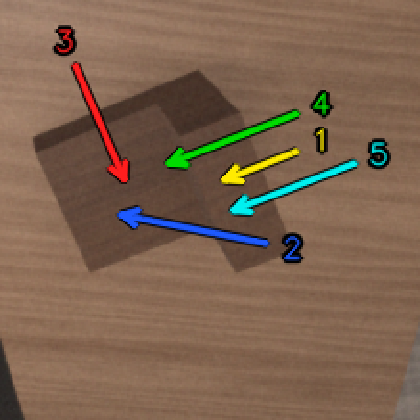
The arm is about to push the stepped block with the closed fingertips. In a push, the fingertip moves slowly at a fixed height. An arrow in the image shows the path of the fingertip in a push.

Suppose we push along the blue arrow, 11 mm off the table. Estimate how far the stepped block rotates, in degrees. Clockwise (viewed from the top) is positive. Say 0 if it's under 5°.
28
